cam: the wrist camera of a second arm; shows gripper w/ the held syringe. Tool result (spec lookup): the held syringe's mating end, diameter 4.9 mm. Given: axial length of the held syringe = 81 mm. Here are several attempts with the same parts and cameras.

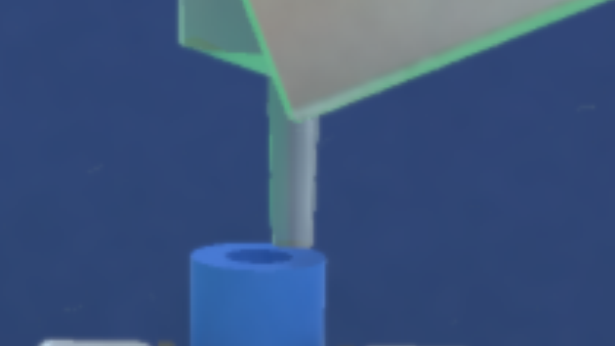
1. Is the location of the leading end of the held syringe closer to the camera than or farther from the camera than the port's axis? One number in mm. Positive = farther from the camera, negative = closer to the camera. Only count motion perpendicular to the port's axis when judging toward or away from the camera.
-0.2
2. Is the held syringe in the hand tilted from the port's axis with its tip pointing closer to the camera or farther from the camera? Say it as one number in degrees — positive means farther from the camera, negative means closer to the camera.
0
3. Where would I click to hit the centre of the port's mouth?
(258, 256)
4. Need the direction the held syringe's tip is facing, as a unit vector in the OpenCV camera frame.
[0.00, 0.94, 0.35]
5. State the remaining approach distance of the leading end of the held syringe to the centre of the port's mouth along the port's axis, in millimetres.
1.3 mm

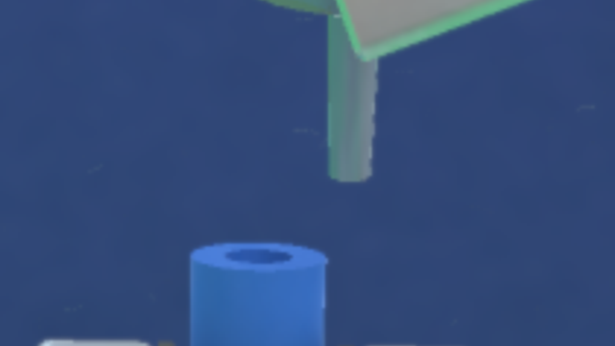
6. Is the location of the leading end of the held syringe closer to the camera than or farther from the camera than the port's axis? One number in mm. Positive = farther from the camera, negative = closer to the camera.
-0.1
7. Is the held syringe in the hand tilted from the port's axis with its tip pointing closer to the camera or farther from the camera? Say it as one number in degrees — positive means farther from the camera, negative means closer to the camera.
14
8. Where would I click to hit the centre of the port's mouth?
(258, 256)
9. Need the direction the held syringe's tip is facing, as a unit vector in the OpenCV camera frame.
[0.00, 0.83, 0.56]
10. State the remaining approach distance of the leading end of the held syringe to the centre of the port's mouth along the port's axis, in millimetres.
8.2 mm

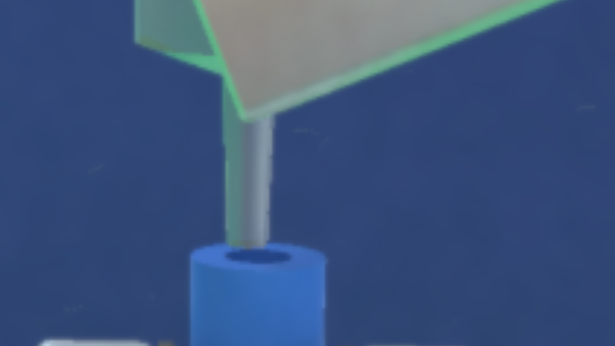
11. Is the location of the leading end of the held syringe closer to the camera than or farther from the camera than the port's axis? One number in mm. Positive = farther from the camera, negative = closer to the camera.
0.1
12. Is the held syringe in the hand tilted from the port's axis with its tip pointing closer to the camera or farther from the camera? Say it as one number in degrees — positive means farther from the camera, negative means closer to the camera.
1
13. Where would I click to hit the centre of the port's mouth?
(258, 256)
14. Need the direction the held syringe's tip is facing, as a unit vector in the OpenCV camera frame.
[-0.02, 0.93, 0.36]
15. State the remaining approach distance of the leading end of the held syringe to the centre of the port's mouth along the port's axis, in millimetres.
1.2 mm

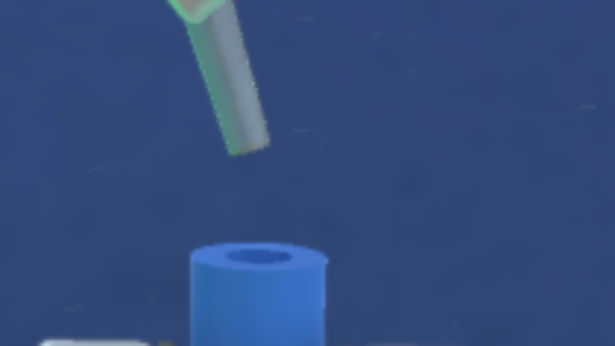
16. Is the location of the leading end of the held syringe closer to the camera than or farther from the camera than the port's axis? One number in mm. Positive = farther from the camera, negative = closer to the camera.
-2.0
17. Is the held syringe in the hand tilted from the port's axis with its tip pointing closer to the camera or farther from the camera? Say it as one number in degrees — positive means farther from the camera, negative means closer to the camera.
2
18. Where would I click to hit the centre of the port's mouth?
(258, 256)
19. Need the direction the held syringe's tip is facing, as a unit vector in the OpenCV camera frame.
[0.29, 0.89, 0.36]
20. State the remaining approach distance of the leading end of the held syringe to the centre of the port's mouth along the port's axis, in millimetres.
10.7 mm

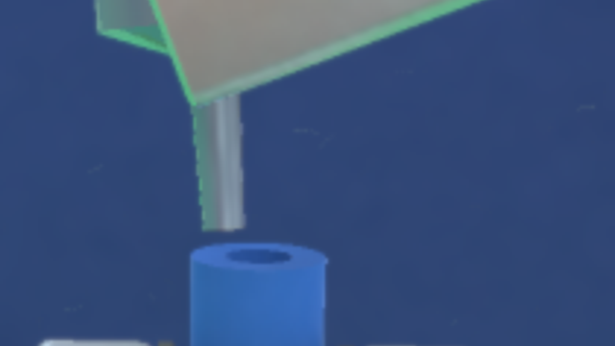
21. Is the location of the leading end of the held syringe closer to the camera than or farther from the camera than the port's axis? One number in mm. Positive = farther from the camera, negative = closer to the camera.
0.4
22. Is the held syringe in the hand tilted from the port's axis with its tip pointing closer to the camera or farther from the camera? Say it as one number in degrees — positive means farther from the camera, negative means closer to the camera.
-8
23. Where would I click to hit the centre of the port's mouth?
(258, 256)
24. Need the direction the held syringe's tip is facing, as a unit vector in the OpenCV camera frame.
[0.06, 0.97, 0.22]
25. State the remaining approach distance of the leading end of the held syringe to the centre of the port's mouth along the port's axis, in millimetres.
2.5 mm
